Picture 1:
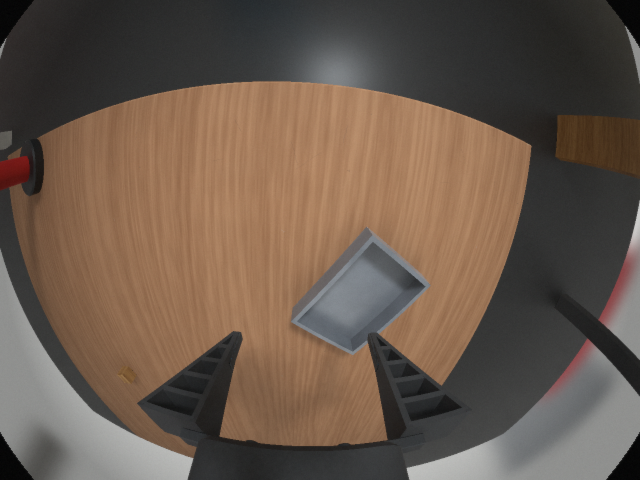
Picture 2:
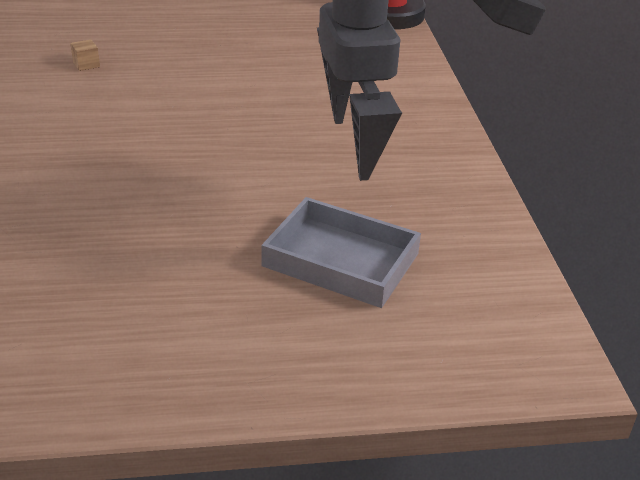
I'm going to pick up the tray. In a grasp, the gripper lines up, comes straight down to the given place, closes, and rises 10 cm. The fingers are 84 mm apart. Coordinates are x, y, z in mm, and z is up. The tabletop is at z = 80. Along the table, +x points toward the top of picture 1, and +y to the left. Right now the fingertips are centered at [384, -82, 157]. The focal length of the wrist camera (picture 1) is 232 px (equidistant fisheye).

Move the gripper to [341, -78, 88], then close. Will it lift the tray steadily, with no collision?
Yes.

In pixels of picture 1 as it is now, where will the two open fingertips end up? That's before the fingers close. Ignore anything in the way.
[263, 319] and [346, 320]

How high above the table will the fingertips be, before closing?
8 mm
